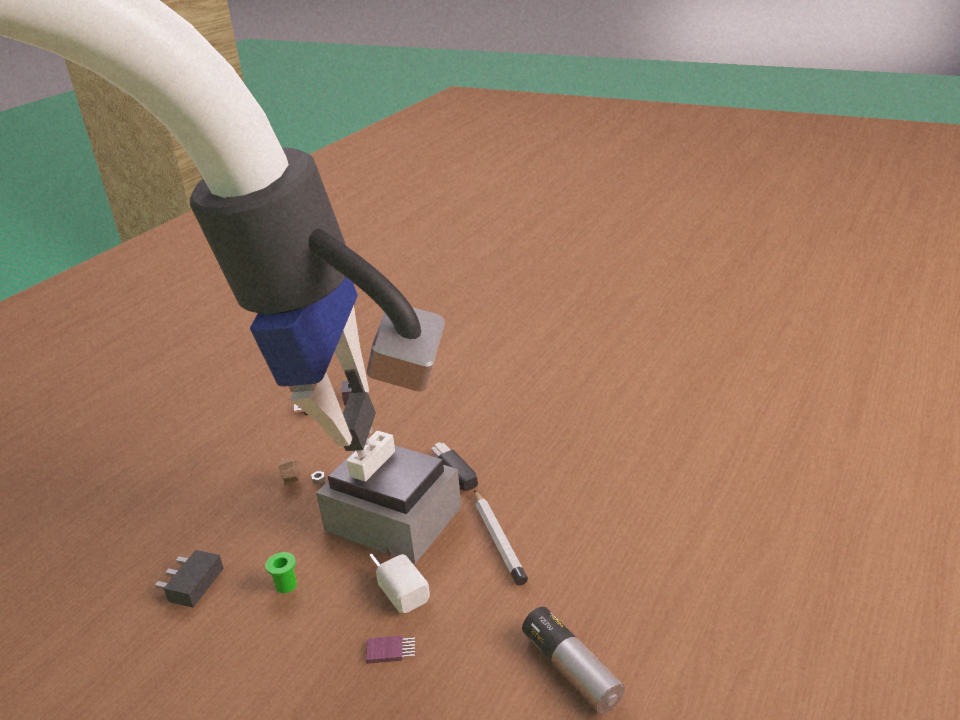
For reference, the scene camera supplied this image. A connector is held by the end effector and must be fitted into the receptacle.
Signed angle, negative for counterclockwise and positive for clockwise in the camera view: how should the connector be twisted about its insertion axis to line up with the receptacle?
20°
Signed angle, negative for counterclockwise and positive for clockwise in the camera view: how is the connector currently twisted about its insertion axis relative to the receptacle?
-20°
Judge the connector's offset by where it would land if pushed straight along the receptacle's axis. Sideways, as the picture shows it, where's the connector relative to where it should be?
Too far left
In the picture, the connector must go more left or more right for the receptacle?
More right
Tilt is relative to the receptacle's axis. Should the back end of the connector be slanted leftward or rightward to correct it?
It should be slanted rightward.
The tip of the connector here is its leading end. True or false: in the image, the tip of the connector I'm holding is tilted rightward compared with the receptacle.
True
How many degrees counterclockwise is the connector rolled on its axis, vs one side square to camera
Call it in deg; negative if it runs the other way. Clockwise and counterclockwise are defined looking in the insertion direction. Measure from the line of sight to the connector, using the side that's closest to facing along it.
-30
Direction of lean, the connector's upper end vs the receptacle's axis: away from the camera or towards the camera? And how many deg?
5 degrees towards
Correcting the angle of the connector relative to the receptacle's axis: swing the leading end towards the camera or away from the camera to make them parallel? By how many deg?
5 degrees towards
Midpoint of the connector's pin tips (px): (366, 443)
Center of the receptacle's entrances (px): (370, 447)
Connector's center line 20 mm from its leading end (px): (357, 423)
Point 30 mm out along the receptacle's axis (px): (364, 412)
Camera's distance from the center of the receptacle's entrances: 60.0 cm
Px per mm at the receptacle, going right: 1.4
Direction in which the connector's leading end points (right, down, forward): [0.22, 0.75, 0.62]
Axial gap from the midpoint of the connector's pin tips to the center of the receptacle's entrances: 3.7 mm
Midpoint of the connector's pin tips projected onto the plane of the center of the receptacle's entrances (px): (366, 447)
